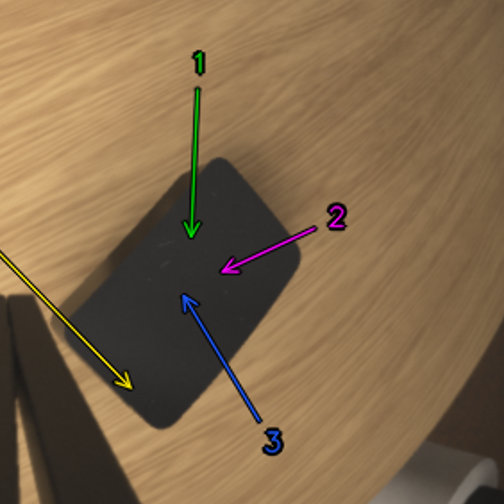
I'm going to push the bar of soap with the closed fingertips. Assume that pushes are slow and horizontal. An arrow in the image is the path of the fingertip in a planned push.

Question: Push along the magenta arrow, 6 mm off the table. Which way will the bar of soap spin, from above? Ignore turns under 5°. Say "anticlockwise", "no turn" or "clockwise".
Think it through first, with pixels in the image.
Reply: The push goes from (314, 228) to (222, 271).
In the image, it goes mostly left.
The center of mass is at (182, 291). Projected to the push's height, it's at (176, 291).
The push's line passes through the center of mass.
Pushing left, through the center of mass, slides it with almost no turn.
Answer: no turn
